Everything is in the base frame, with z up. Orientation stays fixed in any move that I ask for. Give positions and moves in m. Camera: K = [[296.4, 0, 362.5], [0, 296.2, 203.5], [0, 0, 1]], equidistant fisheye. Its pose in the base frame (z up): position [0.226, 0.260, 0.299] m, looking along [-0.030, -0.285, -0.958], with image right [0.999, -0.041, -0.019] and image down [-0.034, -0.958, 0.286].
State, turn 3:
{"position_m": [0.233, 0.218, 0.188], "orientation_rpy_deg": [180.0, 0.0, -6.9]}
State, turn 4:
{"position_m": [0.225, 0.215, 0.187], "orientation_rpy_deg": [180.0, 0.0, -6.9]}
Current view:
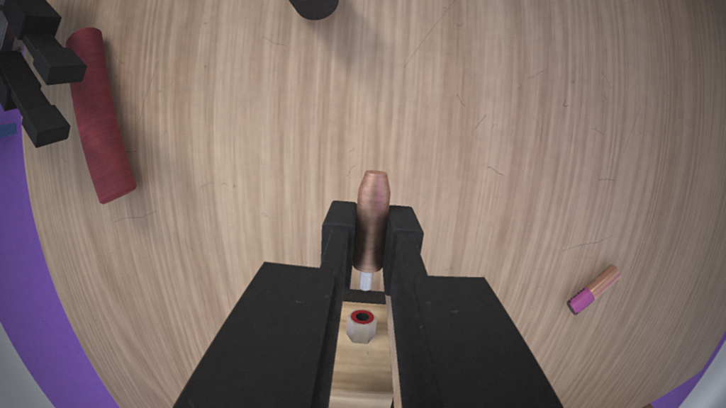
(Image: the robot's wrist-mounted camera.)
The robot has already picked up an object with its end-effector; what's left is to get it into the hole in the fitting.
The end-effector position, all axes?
[0.225, 0.215, 0.187]

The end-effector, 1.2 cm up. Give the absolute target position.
[0.225, 0.215, 0.199]

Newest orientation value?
[180.0, 0.0, -6.9]

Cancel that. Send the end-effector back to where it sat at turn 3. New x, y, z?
[0.233, 0.218, 0.188]

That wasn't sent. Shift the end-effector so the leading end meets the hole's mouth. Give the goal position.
[0.223, 0.202, 0.190]
